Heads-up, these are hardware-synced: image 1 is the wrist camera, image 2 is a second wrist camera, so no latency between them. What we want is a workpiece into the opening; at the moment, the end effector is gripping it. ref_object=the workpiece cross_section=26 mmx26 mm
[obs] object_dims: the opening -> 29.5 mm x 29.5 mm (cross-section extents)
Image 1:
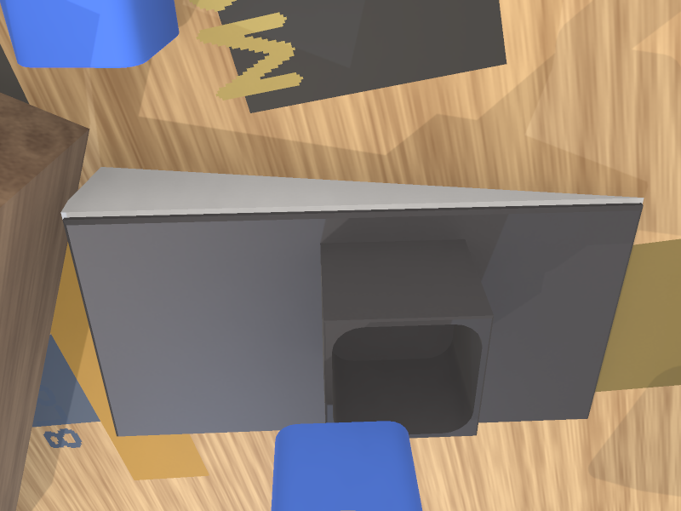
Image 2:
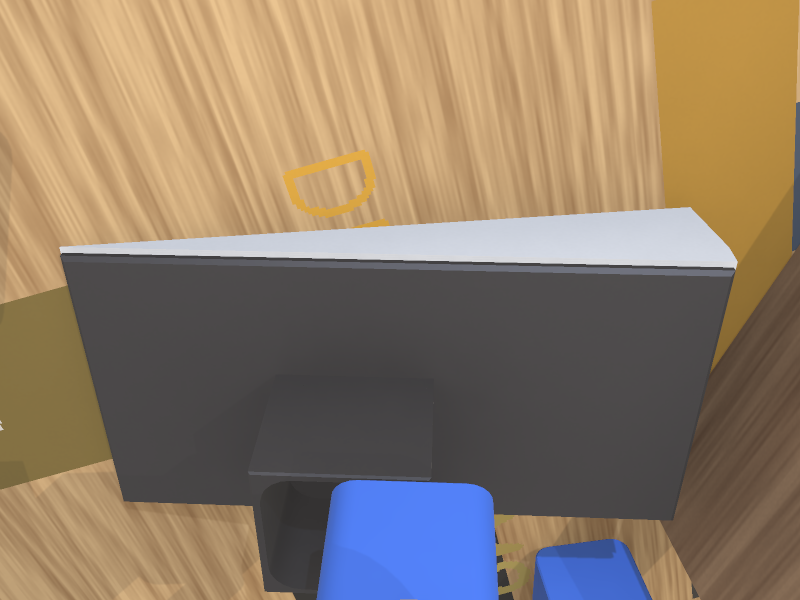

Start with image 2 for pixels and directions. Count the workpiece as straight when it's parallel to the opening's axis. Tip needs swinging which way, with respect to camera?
Away from the camera.
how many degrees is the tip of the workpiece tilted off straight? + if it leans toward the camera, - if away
+4.4°
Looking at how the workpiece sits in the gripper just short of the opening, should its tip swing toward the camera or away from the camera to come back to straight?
Its tip should swing 4.4° away from the camera.
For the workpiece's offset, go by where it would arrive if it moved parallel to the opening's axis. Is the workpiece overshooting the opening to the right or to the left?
right
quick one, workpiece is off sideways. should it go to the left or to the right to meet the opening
to the left
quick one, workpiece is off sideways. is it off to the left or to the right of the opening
to the right
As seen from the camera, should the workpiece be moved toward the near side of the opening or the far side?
far
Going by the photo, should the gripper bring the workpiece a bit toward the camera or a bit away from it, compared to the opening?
A bit away from the camera, 14.9 mm.
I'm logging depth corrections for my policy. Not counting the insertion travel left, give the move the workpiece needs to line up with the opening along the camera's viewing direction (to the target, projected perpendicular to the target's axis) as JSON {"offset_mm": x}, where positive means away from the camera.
{"offset_mm": 14.9}
